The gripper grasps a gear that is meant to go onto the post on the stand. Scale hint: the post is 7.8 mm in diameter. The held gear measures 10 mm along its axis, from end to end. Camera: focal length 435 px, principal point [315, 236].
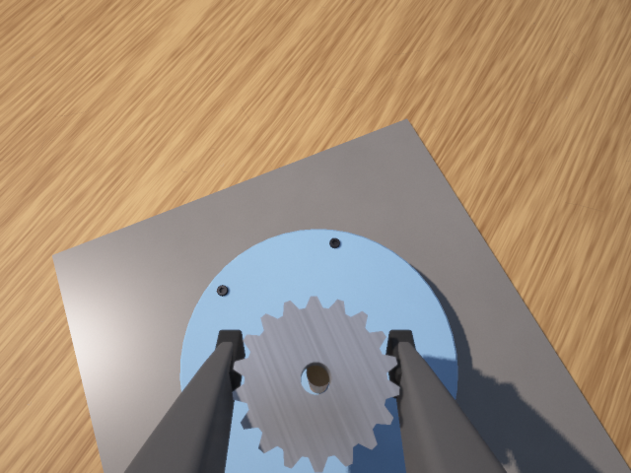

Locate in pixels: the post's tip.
[319, 372]
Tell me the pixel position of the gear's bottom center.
[315, 380]
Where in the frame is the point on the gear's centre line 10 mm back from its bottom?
[316, 378]
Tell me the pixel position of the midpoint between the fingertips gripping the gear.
[315, 342]
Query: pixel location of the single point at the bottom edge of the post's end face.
[319, 386]
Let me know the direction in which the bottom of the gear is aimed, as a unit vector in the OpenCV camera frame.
[-0.02, 0.37, 0.93]
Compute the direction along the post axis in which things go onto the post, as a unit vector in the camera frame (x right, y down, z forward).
[0.00, 0.37, 0.93]
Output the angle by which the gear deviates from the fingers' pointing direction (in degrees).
59
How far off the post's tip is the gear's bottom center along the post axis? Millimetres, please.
Can't tell exactly from nearly end-on: probably 0 to 6 mm. A side view would help.
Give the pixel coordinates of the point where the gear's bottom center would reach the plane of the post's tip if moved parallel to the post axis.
[315, 380]
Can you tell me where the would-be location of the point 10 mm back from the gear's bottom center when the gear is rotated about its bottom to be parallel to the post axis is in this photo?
[315, 378]
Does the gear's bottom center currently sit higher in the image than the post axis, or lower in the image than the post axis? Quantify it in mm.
2 mm lower
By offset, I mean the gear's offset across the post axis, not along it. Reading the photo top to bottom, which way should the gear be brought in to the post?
Toward the top
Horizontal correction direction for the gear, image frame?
right
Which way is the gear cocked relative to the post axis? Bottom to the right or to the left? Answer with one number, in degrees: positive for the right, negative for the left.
-1
